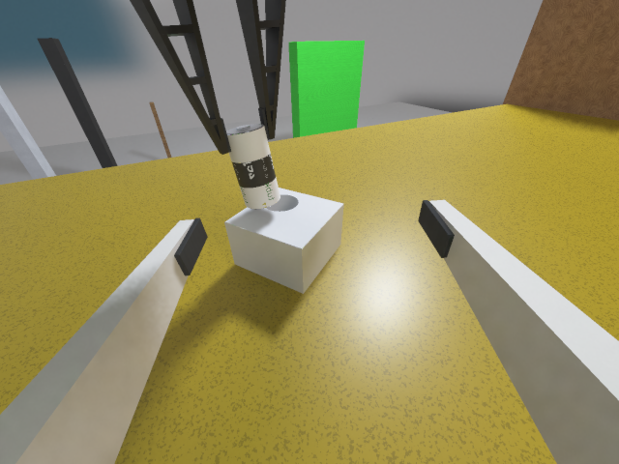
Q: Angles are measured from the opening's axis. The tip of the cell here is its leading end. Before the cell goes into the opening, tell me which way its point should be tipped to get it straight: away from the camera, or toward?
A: Away
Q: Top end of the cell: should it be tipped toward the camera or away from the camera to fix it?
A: toward
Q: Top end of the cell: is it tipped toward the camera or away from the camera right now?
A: away
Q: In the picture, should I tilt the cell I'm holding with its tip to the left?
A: Yes
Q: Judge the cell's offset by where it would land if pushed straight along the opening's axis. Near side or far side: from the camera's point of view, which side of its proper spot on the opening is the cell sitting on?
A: Near side
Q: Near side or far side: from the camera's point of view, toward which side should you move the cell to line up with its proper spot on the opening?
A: Far side
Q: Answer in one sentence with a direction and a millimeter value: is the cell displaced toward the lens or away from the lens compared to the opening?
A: It is displaced 12.1 mm toward the lens.
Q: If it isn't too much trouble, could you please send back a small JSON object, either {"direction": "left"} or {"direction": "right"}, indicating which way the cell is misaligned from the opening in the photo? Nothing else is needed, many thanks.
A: {"direction": "left"}
